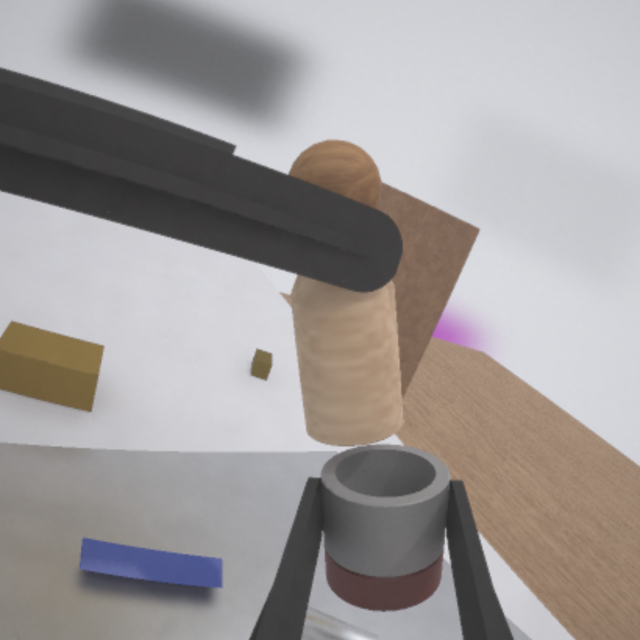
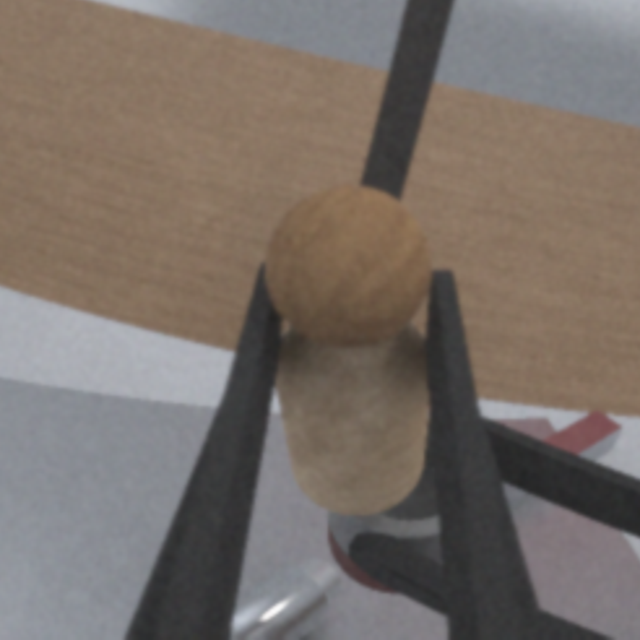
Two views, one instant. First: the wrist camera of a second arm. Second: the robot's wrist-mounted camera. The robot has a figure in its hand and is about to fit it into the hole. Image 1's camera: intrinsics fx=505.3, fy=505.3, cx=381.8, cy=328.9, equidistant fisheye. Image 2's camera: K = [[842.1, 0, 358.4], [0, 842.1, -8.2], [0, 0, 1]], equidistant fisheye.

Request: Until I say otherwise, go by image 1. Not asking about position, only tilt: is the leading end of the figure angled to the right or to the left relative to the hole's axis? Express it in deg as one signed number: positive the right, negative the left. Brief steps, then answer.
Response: Leading end at (354, 426)
50 mm back along its center line: (338, 240)
If it were straight, that would be at (354, 240)
The difference has a component of 16.6 px to the left
At about 3.97 px/mm, that's 16.6 / 3.97 = 4.2 mm
Its tail end leans asin(4.2 / 50) = 5° that way, so its leading end points to the right
Answer: 5

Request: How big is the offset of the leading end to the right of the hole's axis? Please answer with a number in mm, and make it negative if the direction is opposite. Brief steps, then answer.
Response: Leading end at (354, 426), hole at (385, 471)
Gap along the axis ≈ 9.5 mm
Pushed straight in, it lands at (355, 457)
Its miss has a component of 30.6 px to the left
Scale that way ≈ 3.67 px/mm
Offset = 30.6 / 3.67 = 8.3 mm
Answer: -8.3

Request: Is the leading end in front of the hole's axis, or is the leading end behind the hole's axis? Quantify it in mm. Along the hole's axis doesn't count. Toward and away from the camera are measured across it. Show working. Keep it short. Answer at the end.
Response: Image 1: leading end at (354, 426), hole at (385, 471)
Image 2: leading end at (357, 457), hole at (409, 466)
Let g be the gap along the axis, d the offset away from image 1's camera, and s the offset to the right in image 1
s ≈ -8.3 mm
In image 1 it looks 12.1 mm out along the axis: 0.88 g + 0.48 d + 0.02 s = 12.1
In image 2 it looks -10.6 mm across the axis (right is positive): -0.94 d + 0.34 s = -10.6
Solving: g = 9.4 mm, d = 8.3 mm
Answer: Behind, 8.3 mm

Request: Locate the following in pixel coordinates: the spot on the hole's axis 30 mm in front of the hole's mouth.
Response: (387, 363)

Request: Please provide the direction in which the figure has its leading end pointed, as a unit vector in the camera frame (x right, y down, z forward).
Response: [0.07, 0.97, 0.21]

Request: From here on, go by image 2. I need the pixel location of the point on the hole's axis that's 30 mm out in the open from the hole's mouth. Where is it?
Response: (421, 390)

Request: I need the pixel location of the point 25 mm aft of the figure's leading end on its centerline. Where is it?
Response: (354, 399)

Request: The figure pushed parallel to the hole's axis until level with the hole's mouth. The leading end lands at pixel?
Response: (355, 479)

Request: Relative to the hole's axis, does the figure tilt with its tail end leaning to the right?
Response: No

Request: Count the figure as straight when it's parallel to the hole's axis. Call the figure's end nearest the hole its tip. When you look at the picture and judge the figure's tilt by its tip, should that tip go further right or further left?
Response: The tip should go further left.
